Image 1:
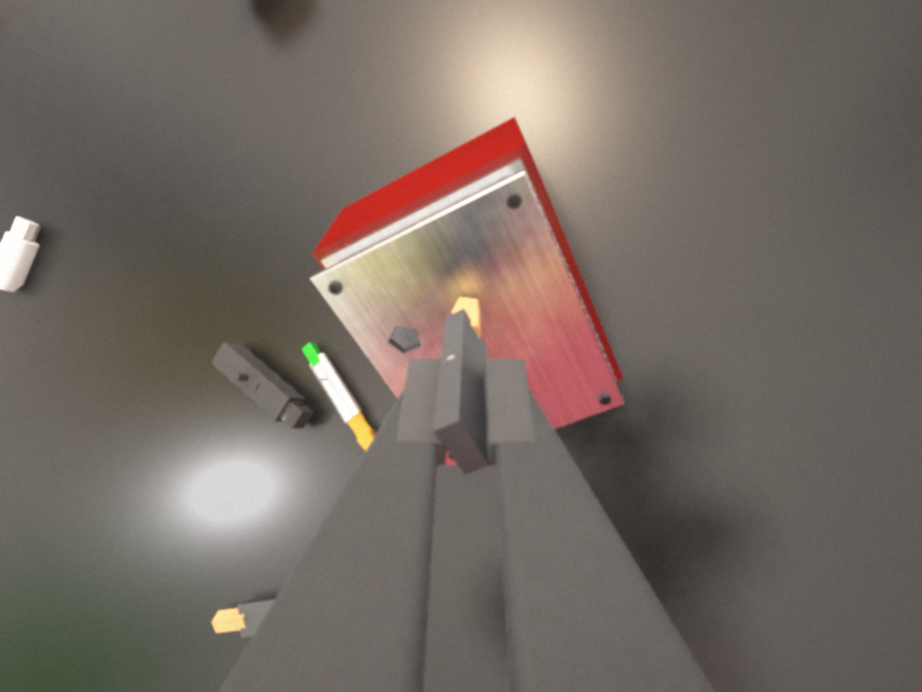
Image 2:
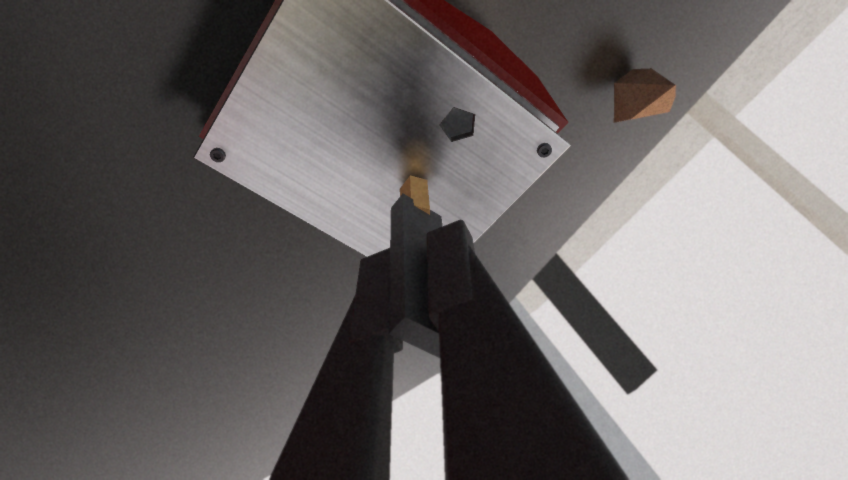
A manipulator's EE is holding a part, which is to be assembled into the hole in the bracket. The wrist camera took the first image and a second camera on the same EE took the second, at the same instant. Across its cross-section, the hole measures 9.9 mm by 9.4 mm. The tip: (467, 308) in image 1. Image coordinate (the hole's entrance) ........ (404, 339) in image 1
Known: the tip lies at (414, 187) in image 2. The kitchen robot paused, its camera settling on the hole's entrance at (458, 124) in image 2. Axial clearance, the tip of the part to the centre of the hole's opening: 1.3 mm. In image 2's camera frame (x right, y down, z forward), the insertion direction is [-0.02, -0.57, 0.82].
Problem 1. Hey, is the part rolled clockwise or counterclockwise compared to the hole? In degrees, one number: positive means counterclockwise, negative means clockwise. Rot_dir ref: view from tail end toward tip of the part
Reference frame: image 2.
1
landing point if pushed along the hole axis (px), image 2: (414, 185)
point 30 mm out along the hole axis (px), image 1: (392, 399)
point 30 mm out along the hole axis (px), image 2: (469, 175)
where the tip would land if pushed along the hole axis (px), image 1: (467, 306)
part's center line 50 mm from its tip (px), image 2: (421, 301)

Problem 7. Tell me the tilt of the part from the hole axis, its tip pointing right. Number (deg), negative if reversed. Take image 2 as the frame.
0

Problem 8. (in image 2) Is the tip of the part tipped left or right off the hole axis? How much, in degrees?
0 degrees
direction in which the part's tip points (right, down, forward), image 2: [-0.03, -0.58, 0.81]

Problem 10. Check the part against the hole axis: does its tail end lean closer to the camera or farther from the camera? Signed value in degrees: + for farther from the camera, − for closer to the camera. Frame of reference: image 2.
1

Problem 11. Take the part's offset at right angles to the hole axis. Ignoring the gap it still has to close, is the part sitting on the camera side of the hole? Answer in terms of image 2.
No

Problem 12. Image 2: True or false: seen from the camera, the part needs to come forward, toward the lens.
True

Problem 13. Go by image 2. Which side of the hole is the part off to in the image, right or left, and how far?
Left, 14.7 mm

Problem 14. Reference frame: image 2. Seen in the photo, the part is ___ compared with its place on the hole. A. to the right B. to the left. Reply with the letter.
B

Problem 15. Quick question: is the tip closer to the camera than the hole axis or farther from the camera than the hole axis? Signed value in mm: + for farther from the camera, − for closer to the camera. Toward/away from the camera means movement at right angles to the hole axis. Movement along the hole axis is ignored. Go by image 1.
-14.6

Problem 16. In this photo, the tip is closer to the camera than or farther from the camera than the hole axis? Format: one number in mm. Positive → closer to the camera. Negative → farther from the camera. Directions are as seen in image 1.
14.6
